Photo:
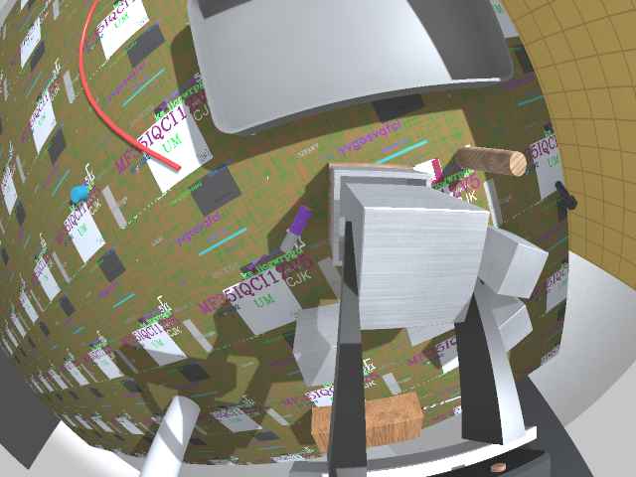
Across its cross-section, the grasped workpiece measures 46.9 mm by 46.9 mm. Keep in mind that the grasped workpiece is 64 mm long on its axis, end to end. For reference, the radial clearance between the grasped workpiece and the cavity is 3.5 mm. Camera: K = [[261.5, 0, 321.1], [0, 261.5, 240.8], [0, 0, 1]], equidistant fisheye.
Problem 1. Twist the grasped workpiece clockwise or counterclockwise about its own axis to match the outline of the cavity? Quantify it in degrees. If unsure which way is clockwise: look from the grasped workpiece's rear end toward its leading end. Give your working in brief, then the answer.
Across its leading end, its midline runs from [345, 224] to [421, 225]
Matched to the cavity, that would run from [345, 224] to [421, 225]
So it's rolled about 0°
Answer: 0°
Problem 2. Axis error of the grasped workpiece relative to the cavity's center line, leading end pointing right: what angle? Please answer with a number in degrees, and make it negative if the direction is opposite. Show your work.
Leading end at [385, 224]
50 mm back along its center line: [413, 259]
If it were straight, that would be at [413, 259]
The difference has a component of 0.0 px left
At about 2.32 px/mm, that's 0.0 / 2.32 = 0.0 mm
Its rear end leans asin(0.0 / 50) = 0° that way
Answer: 0
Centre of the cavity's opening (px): [382, 220]
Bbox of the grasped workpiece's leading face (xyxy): [344, 184, 425, 262]
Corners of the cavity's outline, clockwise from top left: [340, 176], [426, 179], [418, 260], [338, 261]
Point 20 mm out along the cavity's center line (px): [390, 230]
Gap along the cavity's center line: 12.0 mm
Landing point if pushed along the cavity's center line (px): [380, 219]
